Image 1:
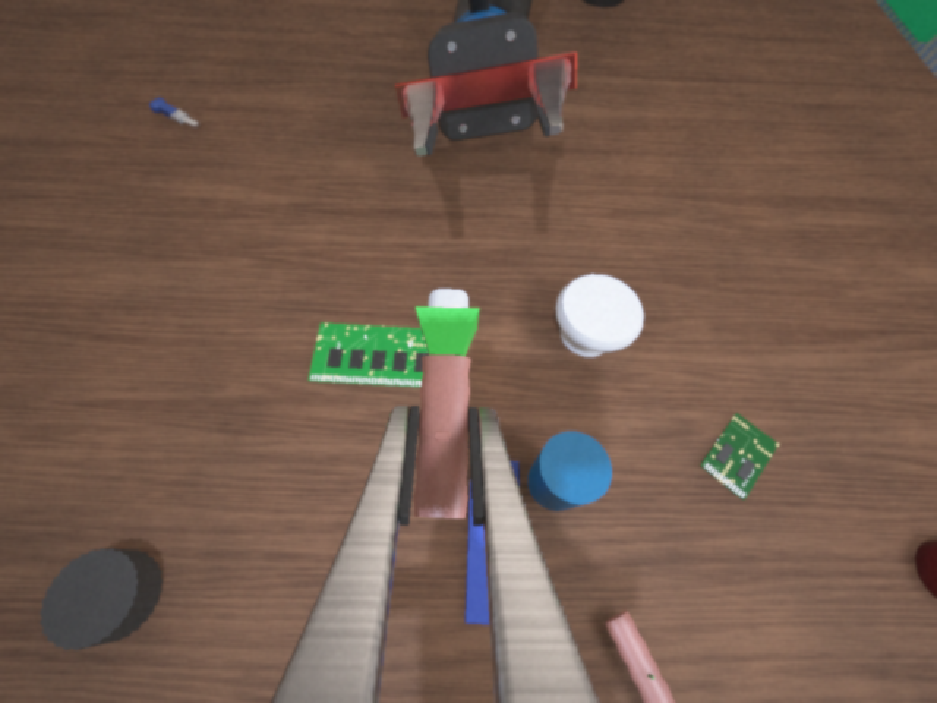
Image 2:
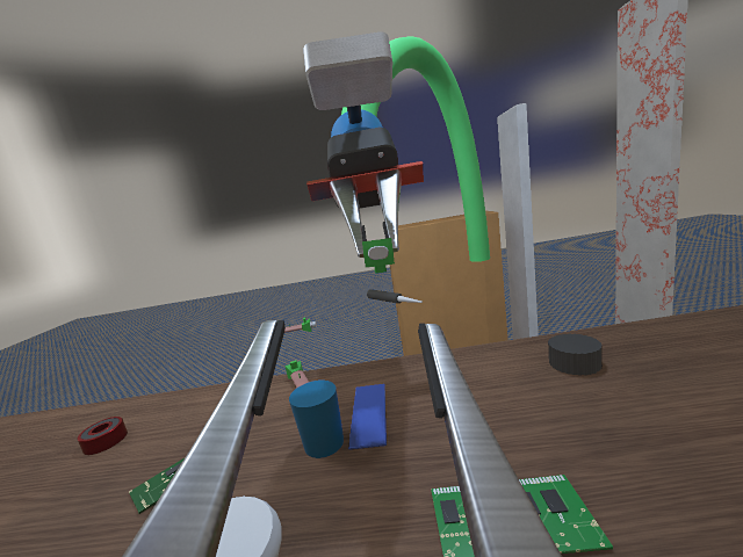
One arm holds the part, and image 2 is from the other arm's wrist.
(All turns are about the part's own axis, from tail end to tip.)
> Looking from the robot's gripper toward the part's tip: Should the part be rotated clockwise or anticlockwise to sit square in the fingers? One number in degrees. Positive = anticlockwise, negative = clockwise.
-2
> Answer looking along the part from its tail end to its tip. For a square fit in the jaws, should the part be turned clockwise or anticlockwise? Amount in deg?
2° clockwise
